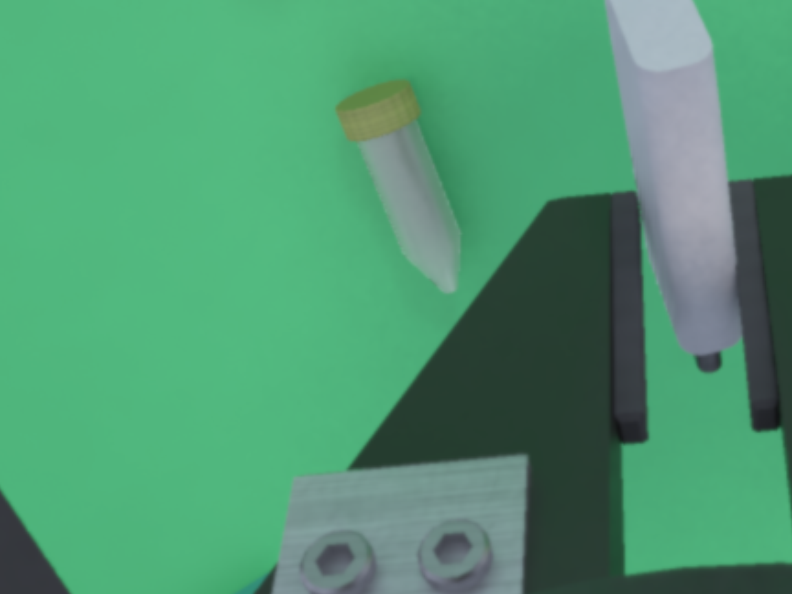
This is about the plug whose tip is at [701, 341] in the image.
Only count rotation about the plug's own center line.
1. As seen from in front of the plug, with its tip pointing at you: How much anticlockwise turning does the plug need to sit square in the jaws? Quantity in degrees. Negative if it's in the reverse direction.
+12

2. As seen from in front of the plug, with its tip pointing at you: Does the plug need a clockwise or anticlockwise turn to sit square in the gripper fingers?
anticlockwise

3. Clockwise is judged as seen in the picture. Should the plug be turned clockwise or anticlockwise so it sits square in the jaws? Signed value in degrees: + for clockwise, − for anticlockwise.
+12
